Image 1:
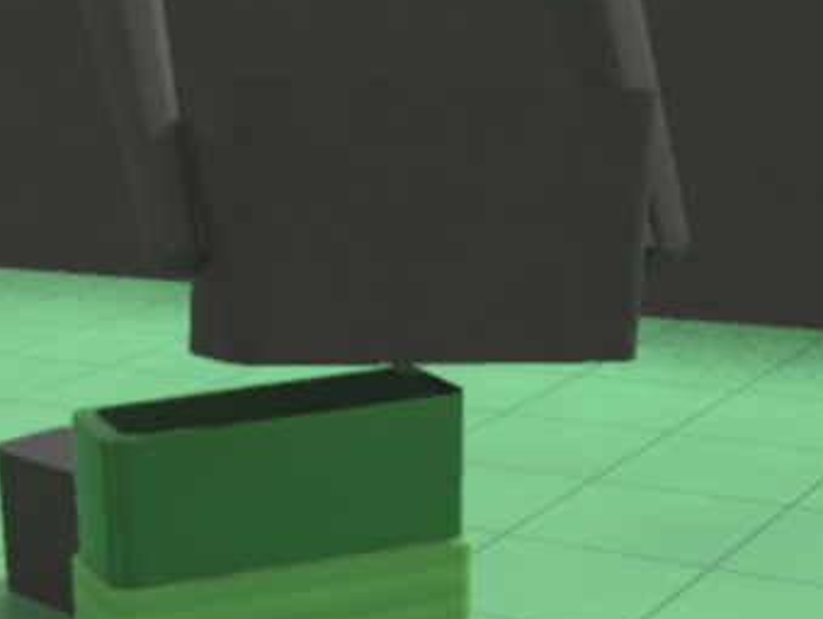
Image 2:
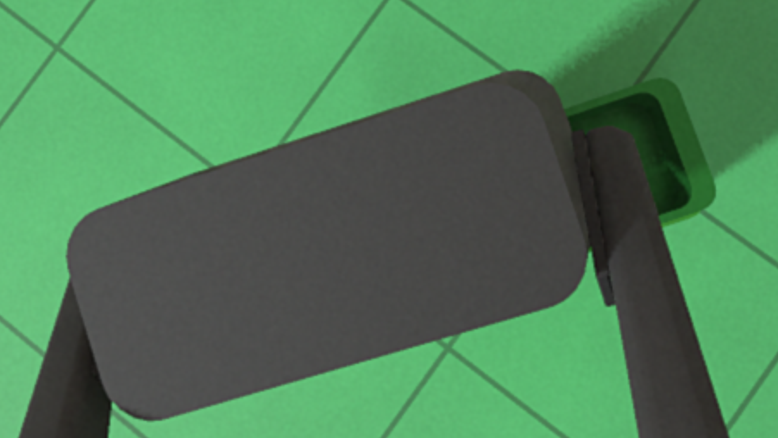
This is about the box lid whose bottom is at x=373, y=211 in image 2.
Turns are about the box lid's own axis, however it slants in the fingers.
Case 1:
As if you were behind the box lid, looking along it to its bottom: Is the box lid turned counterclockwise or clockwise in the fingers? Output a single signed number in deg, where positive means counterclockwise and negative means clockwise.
5

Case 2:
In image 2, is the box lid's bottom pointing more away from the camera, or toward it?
Away

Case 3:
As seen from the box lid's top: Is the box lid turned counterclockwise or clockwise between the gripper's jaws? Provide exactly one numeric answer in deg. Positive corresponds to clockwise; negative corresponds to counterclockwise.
-5
